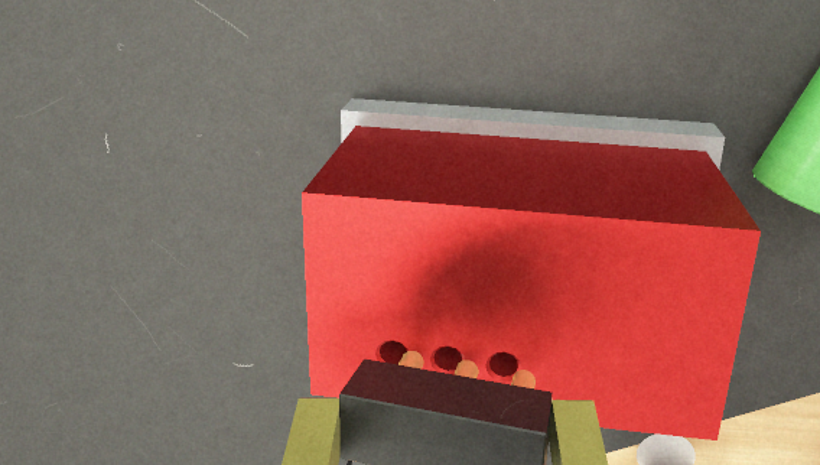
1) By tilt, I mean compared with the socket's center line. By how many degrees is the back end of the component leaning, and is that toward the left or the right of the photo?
8°, toward the left.
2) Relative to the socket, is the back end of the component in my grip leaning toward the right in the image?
No
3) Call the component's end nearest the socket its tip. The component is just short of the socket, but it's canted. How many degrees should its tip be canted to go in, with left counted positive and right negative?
+8°
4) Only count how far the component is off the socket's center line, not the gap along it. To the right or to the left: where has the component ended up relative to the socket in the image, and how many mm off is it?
To the right, 4.5 mm
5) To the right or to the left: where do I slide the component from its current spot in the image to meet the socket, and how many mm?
To the left, 4.5 mm
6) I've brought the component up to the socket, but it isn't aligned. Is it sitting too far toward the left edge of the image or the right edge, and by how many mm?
The right edge, 4.5 mm
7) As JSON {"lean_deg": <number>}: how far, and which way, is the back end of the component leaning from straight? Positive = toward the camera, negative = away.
{"lean_deg": 8}
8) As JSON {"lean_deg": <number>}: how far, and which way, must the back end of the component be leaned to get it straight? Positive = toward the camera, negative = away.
{"lean_deg": -8}
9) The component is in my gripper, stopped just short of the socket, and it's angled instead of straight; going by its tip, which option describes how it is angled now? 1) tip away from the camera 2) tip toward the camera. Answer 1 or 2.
1
